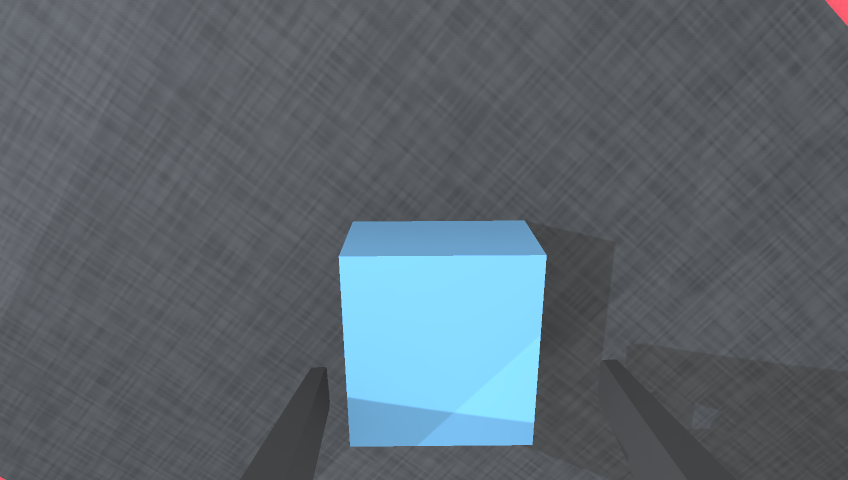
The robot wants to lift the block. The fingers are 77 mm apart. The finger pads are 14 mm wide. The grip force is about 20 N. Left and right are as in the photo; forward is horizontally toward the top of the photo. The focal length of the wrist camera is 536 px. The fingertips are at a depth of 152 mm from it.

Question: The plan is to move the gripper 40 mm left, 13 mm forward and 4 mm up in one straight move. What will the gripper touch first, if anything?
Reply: The block

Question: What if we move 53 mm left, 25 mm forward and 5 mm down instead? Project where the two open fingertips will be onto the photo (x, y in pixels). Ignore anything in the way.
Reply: (135, 299) and (413, 291)
